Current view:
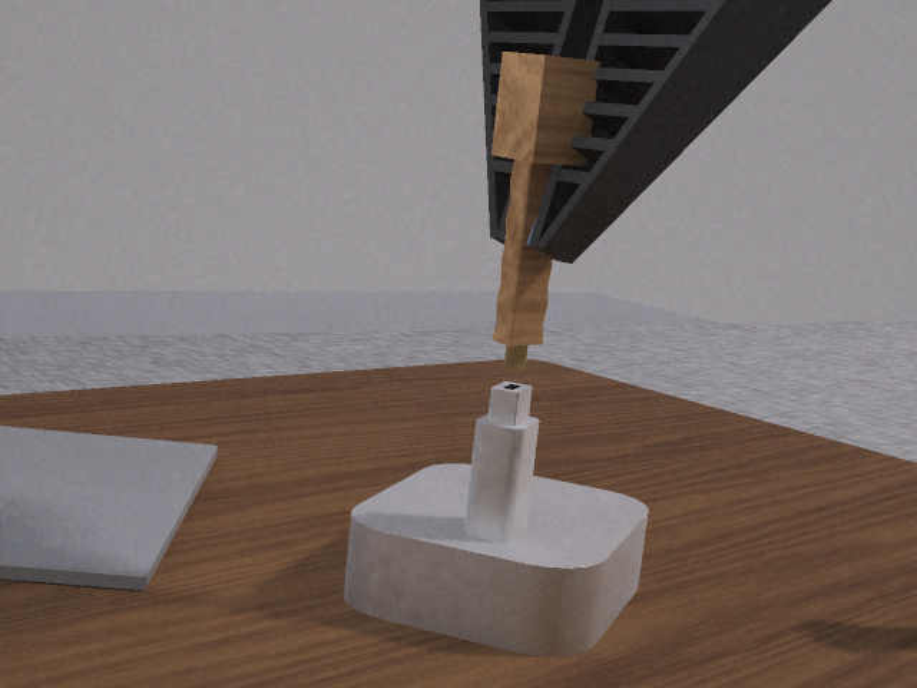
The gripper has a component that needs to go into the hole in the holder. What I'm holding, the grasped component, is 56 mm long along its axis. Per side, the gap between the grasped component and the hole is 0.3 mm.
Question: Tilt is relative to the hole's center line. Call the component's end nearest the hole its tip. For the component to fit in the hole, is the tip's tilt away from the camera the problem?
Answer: Yes
